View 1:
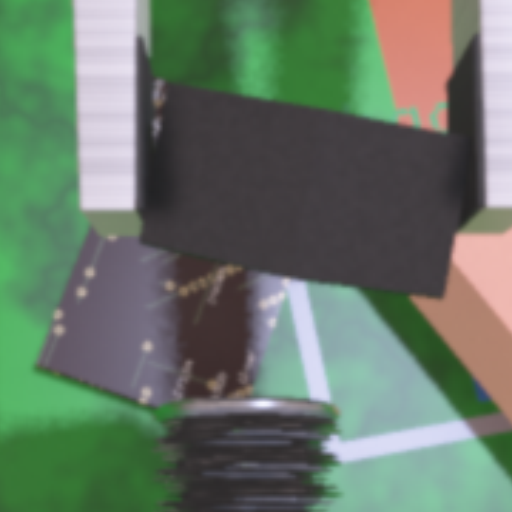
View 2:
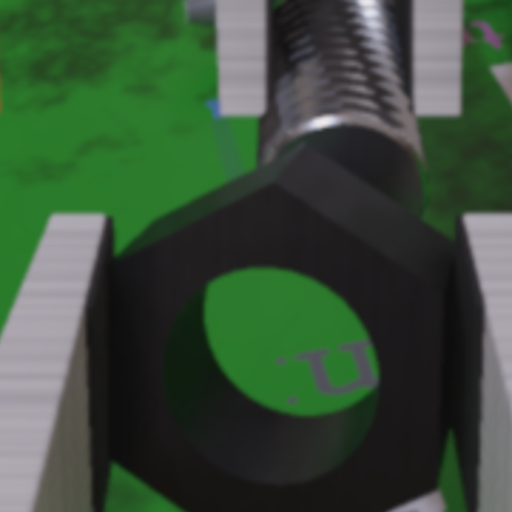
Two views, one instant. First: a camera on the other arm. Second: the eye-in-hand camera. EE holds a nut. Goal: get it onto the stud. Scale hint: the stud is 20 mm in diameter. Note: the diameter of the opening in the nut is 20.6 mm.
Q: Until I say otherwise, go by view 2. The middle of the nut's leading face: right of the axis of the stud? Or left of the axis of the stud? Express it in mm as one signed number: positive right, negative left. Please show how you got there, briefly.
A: Leading end at (301, 317), stud at (342, 194)
Gap along the axis ≈ 15.9 mm
Pushed straight on, it lands at (299, 234)
Its miss has a component of 45.0 px left
Scale that way ≈ 8.85 px/mm
Offset = 45.0 / 8.85 = 5.1 mm
=> -5.1
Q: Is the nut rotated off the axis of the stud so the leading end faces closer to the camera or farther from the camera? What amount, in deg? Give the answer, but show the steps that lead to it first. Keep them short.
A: Leading end at (301, 317)
10 mm back along its center line: (283, 351)
If it were straight, that would be at (302, 378)
The difference has a component of 24.5 px closer to the camera
At about 8.55 px/mm, that's 24.5 / 8.55 = 2.9 mm
Its back end leans asin(2.9 / 10) = 17° that way, so its leading end points farther from the camera
=> farther, 17 deg
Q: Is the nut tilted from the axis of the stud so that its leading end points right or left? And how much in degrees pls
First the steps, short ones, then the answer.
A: Leading end at (301, 317)
10 mm back along its center line: (283, 351)
If it were straight, that would be at (302, 378)
The difference has a component of 17.7 px left
At about 10.2 px/mm, that's 17.7 / 10.2 = 1.7 mm
Its back end leans asin(1.7 / 10) = 10° that way, so its leading end points right
=> right, 10 deg
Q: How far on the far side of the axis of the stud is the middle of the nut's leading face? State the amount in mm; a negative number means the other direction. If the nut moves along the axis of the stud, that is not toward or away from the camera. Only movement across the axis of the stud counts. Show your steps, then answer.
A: View 2: leading end at (301, 317), stud at (342, 194)
View 1: leading end at (290, 265), stud at (246, 407)
Let g be the gap along the axis, d the offset away from view 2's camera, and s the offset to the right in view 2
s ≈ -5.1 mm
In view 2 it looks 12.3 mm out along the axis: 0.51 g + 0.86 d + 0.02 s = 12.3
In view 1 it looks 15.2 mm out along the axis: 0.99 g - 0.12 d + 0.01 s = 15.2
Solving: g = 16.0 mm, d = 4.9 mm
=> 4.9
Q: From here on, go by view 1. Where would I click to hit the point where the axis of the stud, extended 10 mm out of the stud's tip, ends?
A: (246, 311)
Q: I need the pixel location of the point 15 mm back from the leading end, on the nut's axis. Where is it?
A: (315, 129)
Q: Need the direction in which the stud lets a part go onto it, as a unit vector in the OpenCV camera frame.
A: [0.01, 0.97, -0.26]
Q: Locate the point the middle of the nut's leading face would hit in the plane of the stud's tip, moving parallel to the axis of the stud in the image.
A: (292, 412)
